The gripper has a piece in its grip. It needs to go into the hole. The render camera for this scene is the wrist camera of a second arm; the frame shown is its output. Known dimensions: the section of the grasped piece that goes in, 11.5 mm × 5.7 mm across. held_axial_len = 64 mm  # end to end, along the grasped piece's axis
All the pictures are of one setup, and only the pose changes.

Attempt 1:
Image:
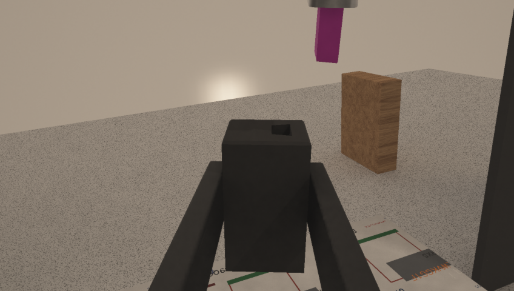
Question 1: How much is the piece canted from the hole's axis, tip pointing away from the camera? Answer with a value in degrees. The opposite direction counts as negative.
9.3

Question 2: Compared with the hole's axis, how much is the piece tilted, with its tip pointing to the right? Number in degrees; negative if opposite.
-0.9

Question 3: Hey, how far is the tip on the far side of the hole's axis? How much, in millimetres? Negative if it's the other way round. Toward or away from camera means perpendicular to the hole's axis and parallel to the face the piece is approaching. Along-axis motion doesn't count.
-3.5
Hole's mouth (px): (281, 129)

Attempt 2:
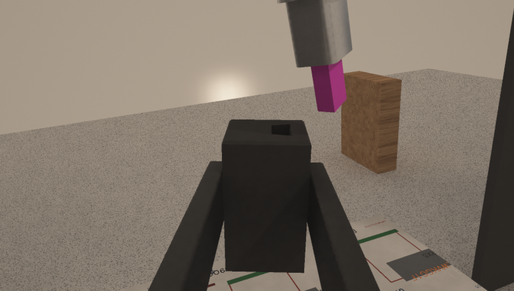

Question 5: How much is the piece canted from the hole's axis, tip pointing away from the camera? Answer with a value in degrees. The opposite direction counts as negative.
4.5

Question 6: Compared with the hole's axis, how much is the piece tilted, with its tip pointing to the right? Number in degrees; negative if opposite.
11.9

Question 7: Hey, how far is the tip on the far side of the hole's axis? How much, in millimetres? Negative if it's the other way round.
-1.1
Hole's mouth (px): (281, 129)

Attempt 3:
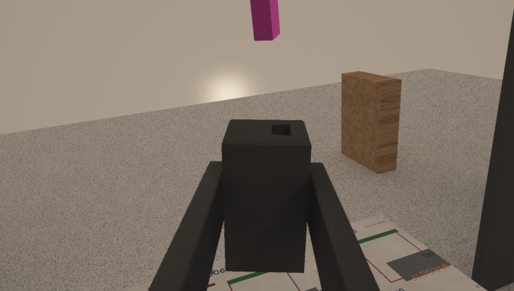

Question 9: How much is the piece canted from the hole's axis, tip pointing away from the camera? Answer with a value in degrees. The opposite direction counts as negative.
4.5

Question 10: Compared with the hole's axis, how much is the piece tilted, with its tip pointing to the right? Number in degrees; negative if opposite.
5.9

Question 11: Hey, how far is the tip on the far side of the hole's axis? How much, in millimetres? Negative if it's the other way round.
0.3
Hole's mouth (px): (281, 129)

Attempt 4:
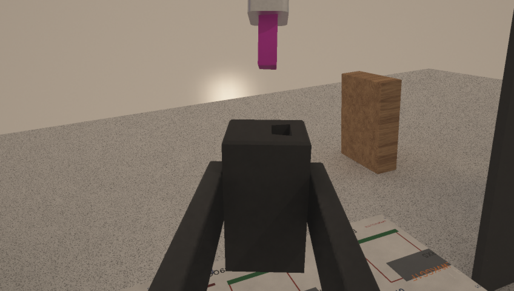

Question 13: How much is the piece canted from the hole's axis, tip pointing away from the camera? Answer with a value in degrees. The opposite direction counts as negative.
-15.7

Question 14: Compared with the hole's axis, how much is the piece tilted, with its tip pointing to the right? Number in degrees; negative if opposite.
0.0

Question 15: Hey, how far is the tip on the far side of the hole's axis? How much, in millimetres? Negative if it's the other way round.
4.1
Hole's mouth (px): (281, 129)

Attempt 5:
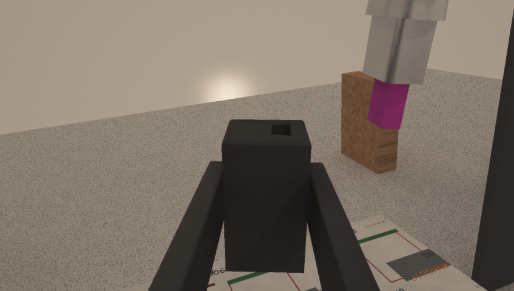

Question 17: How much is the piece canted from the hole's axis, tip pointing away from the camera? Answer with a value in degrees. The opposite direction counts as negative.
0.7

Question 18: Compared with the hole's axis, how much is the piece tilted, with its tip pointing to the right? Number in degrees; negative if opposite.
-3.6

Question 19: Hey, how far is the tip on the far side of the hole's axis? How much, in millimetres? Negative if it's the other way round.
7.4
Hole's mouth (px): (281, 129)

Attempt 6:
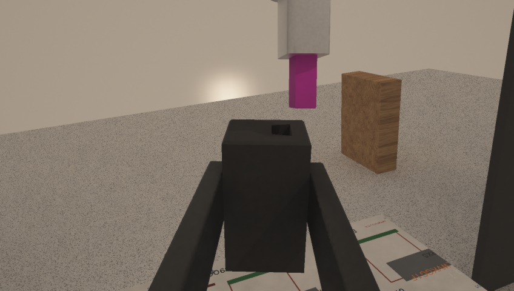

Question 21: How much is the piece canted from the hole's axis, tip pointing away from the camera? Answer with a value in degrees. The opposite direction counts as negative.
-12.3

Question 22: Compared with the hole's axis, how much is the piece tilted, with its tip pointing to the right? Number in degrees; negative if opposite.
1.7

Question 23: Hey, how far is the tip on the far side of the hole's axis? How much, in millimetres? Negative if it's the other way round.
-5.4
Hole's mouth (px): (281, 129)

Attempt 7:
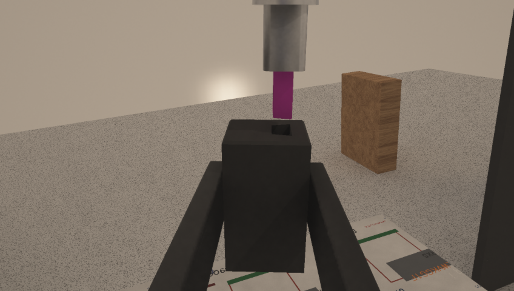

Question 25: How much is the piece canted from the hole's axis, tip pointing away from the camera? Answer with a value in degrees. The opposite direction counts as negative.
0.0

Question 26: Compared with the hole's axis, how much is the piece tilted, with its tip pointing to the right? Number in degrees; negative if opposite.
0.0

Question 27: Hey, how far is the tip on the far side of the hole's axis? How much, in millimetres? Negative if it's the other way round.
0.0
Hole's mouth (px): (281, 129)
